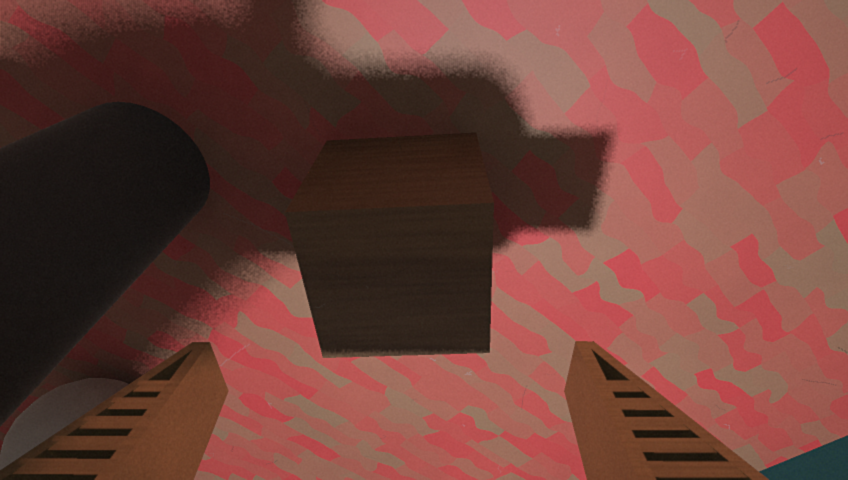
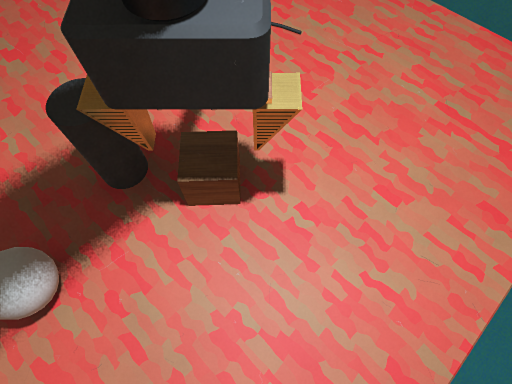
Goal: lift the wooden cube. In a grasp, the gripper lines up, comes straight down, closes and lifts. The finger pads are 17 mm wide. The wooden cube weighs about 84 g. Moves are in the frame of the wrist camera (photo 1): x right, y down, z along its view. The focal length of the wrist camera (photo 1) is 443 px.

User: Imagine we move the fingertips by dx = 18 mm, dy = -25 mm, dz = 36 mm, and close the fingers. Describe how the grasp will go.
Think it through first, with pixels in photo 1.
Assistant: Open fingertips: [329, 256] and [589, 254]
Their height above the table: 32 mm
Way in: a finger hits the wooden cube at [300, 271].
Answer: A finger hits the wooden cube on the way in.
